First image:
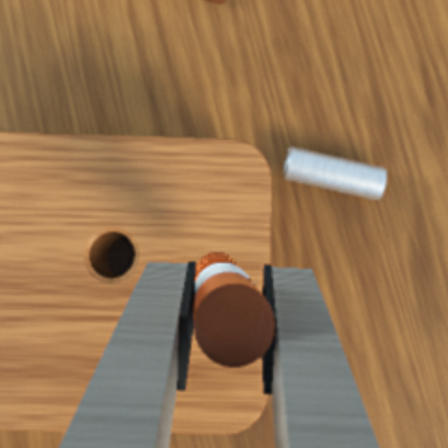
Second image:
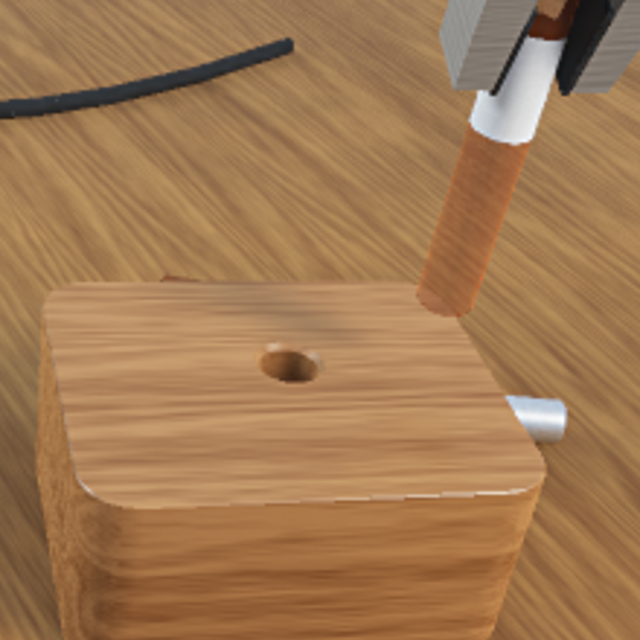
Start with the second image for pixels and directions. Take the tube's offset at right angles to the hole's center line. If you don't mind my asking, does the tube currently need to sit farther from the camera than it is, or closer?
closer
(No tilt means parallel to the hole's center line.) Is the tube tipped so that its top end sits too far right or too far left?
right
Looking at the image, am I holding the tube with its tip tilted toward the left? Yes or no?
Yes
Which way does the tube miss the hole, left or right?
right
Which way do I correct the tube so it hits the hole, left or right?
left
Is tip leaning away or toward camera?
away
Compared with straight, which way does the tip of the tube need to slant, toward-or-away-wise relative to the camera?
Toward the camera
